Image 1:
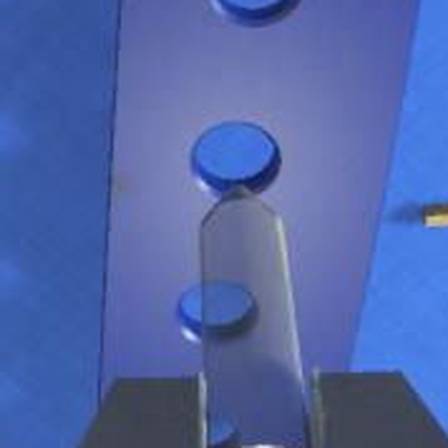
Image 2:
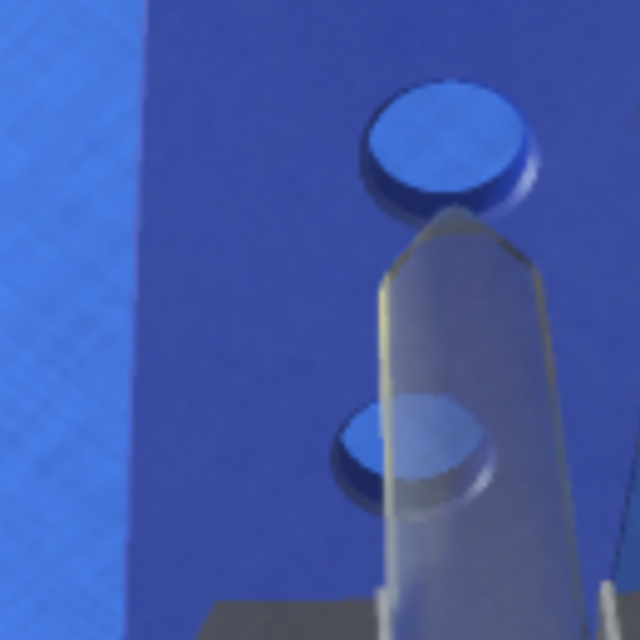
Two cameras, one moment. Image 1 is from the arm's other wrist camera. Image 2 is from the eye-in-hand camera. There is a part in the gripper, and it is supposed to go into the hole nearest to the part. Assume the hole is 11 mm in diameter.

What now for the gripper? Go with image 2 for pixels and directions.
It's lined up and straight, so slide it straight in.
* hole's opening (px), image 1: [235, 161]
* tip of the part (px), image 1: [237, 193]
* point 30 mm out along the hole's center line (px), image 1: [247, 299]
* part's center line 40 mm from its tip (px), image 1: [255, 407]
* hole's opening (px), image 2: [448, 157]
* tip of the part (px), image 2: [455, 222]
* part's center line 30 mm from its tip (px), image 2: [479, 516]
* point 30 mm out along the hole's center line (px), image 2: [471, 427]
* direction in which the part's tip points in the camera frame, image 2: [-0.01, -0.51, 0.86]
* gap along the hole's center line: 7.9 mm
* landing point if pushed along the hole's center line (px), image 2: [449, 159]
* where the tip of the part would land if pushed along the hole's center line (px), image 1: [234, 161]
